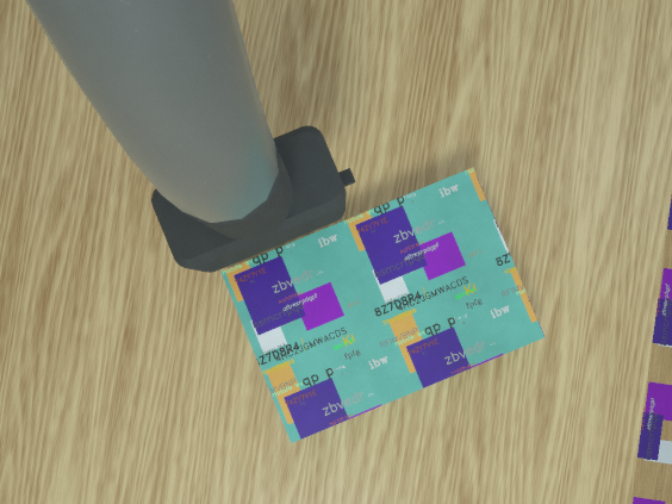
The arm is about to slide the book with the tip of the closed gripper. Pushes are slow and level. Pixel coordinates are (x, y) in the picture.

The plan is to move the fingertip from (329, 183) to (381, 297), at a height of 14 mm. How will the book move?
It slides along with almost no turn.
